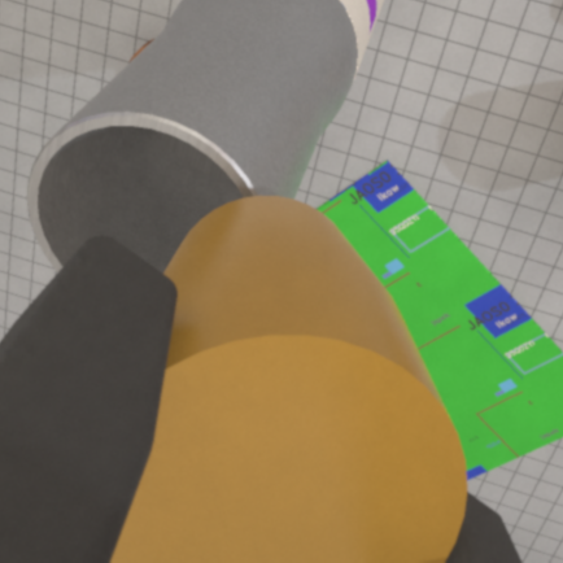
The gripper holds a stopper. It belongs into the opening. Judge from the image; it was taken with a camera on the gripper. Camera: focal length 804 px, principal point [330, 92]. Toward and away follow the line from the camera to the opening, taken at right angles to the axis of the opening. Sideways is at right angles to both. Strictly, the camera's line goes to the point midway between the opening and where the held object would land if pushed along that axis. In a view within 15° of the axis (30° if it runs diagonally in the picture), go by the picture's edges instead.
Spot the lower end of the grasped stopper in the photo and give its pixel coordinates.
[264, 281]

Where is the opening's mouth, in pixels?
[144, 227]

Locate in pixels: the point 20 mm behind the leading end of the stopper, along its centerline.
[269, 368]

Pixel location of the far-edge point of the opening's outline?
[108, 303]

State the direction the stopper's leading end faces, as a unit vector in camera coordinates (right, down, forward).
[-0.11, -0.25, 0.96]

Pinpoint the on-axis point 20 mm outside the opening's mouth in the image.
[80, 323]

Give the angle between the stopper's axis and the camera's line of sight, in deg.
27.9

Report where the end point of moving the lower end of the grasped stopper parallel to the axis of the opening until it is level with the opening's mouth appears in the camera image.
[271, 262]

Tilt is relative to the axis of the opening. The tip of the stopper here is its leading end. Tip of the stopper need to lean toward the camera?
Yes

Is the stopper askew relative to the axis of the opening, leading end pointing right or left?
Left

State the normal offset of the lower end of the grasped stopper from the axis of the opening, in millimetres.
19
